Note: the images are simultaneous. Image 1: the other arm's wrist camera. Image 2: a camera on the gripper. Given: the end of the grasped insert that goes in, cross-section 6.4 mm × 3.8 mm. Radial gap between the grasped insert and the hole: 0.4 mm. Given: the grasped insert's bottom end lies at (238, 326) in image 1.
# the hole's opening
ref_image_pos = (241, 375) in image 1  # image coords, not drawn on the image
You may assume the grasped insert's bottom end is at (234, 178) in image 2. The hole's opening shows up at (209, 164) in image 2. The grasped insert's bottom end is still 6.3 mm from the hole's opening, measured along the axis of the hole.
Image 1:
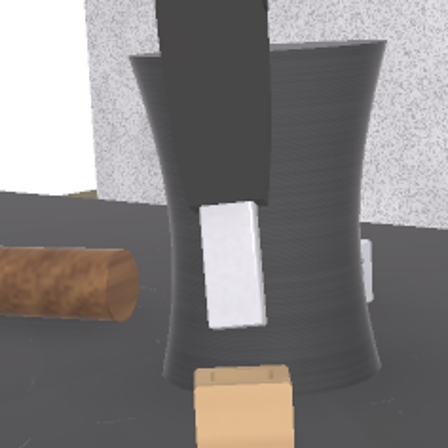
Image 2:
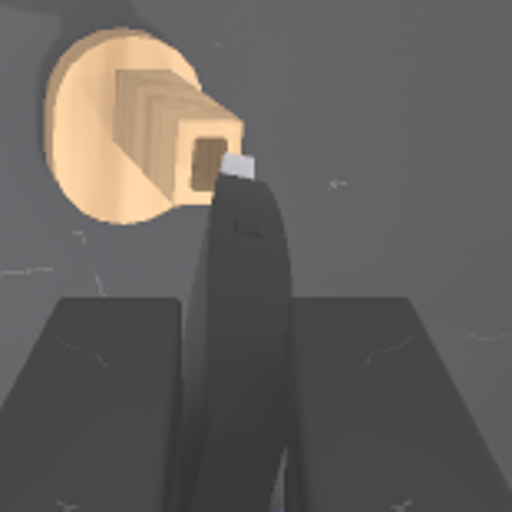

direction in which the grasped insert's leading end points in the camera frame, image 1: [0.07, 0.99, -0.13]
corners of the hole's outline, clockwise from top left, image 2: (193, 137), (228, 136), (224, 191), (189, 191)
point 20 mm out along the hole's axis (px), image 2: (258, 207)
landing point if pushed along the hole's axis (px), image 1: (240, 378)
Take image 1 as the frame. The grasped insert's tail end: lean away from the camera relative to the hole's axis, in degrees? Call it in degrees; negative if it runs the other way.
+17
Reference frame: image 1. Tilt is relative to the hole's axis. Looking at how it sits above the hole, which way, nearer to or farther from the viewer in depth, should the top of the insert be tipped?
Toward the viewer
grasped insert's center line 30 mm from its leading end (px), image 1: (217, 75)
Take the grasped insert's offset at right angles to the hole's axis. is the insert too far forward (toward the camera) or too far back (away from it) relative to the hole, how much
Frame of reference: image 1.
too far forward, 1.4 mm
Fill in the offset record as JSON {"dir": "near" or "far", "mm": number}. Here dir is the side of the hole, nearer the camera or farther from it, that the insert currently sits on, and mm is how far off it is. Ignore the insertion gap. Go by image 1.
{"dir": "near", "mm": 1.4}
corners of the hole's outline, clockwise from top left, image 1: (211, 371), (271, 368), (273, 379), (211, 382)
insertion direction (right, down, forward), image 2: [-0.30, -0.26, 0.92]
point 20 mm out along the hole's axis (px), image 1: (233, 208)
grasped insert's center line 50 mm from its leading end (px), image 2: (233, 336)
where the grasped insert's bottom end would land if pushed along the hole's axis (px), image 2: (219, 165)
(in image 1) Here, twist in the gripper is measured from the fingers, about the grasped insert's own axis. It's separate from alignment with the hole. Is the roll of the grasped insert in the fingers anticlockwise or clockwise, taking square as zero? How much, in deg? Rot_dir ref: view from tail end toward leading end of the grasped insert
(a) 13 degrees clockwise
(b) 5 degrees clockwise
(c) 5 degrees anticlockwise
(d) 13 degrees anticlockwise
a
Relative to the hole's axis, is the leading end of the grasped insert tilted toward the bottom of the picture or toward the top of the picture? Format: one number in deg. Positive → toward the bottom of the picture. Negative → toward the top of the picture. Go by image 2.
-1
